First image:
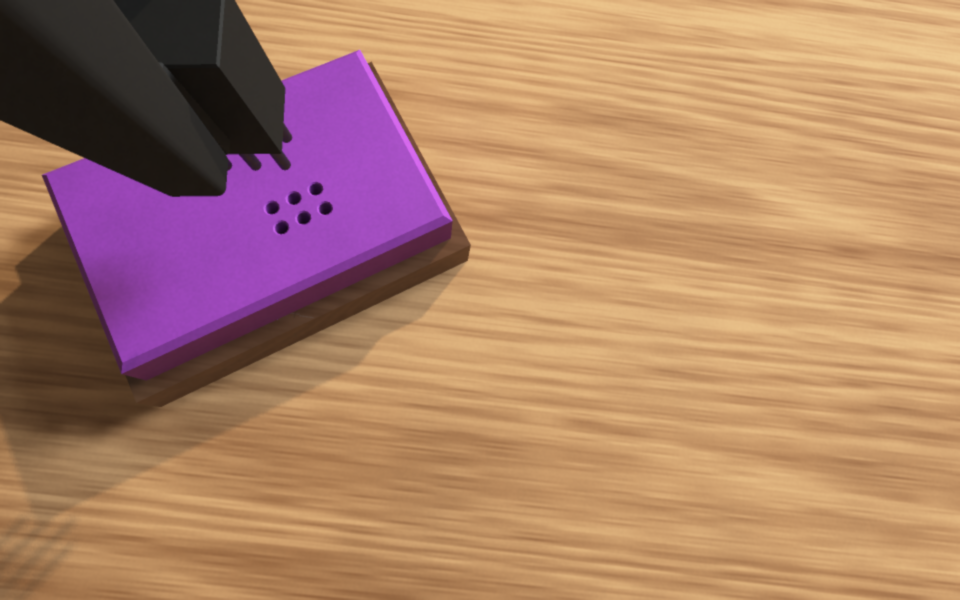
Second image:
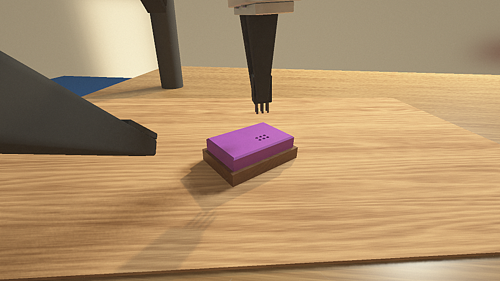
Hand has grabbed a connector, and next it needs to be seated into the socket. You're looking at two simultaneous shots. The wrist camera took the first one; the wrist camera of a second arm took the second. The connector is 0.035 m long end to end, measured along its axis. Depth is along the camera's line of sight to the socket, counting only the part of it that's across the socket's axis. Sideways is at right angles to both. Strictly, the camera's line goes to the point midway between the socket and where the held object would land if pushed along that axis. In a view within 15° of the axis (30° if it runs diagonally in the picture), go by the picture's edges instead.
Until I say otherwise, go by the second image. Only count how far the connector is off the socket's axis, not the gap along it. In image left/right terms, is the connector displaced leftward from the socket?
Yes

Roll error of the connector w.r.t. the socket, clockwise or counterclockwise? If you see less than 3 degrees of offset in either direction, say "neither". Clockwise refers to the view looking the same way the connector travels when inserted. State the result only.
clockwise

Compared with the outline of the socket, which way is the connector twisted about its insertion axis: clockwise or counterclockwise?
It's twisted clockwise.

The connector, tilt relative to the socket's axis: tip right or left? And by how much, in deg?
4 degrees right

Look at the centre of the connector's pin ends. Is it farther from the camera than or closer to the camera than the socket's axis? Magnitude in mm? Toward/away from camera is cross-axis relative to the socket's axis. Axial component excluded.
1.2 mm closer

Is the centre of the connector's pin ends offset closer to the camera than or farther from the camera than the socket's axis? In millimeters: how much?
1.2 mm closer
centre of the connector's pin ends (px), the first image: [256, 151]
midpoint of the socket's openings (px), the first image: [298, 208]
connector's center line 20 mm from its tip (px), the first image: [207, 90]
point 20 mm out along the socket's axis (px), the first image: [276, 166]
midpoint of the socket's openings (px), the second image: [262, 137]
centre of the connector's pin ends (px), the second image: [261, 112]
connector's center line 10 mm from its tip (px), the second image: [261, 102]
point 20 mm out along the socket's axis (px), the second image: [262, 118]
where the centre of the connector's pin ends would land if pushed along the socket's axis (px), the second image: [260, 138]
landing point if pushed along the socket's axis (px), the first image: [291, 211]
